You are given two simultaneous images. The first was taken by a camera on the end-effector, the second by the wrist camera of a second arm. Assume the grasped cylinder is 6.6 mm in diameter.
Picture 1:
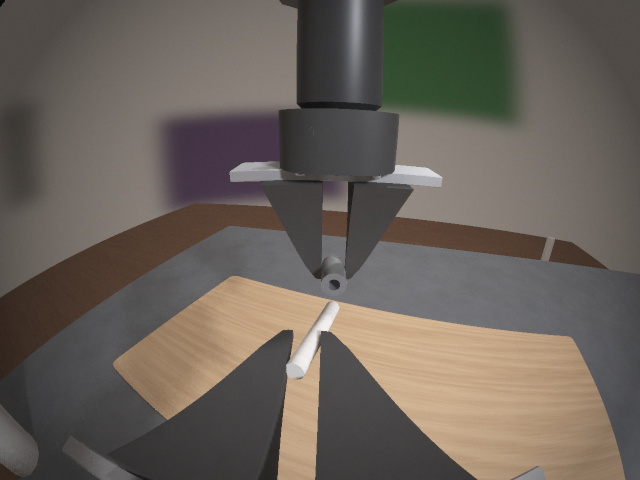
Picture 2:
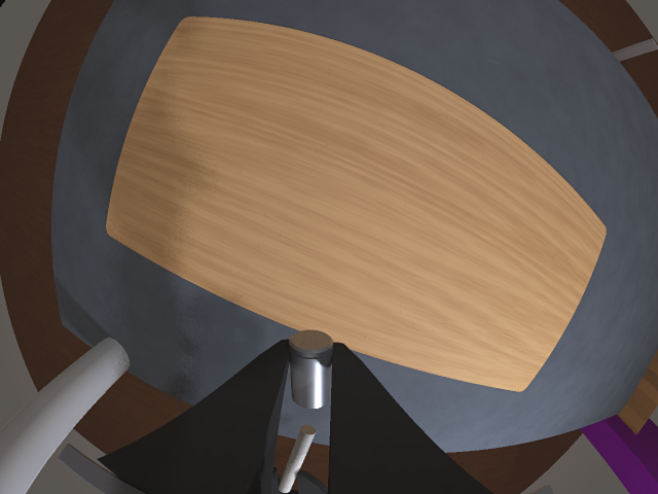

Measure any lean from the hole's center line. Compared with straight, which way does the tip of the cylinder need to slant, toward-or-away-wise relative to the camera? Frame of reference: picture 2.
Toward the camera

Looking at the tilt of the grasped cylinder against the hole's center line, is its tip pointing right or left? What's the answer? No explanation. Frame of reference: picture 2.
Right

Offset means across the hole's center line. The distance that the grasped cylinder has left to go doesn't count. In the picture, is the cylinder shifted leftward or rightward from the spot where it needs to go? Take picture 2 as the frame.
It's shifted leftward.

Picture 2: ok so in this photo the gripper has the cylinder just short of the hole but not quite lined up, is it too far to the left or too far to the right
too far to the left

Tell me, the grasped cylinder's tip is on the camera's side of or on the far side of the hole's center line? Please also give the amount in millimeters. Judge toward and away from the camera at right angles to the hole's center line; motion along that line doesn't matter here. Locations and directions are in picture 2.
0 mm

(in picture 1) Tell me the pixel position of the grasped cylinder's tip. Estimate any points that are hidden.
(332, 307)

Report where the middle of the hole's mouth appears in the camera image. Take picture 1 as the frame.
(333, 285)

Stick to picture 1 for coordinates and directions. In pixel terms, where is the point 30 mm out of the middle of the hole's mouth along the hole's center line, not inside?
(335, 317)

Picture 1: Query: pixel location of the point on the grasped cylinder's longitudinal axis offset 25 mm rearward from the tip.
(317, 332)

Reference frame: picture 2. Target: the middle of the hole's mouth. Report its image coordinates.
(310, 395)

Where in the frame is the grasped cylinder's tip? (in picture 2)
(308, 429)

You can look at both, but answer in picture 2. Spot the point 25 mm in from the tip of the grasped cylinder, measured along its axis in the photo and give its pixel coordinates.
(294, 462)

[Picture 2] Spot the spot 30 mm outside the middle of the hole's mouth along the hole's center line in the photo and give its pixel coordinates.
(311, 439)

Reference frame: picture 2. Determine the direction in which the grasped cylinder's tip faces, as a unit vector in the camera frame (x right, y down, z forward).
[0.30, -0.95, -0.03]

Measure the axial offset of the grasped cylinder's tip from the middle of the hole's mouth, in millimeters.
22

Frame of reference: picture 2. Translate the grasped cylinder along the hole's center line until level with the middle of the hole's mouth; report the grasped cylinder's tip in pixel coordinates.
(307, 395)

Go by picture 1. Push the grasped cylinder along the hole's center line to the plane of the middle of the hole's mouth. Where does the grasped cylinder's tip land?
(331, 284)

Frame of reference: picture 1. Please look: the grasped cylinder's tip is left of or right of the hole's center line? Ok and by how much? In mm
1 mm left

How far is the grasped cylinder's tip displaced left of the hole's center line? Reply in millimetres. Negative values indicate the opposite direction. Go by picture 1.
1

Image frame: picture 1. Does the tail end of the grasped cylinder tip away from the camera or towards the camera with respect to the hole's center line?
Towards

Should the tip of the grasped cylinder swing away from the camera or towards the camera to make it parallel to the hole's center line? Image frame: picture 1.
Towards
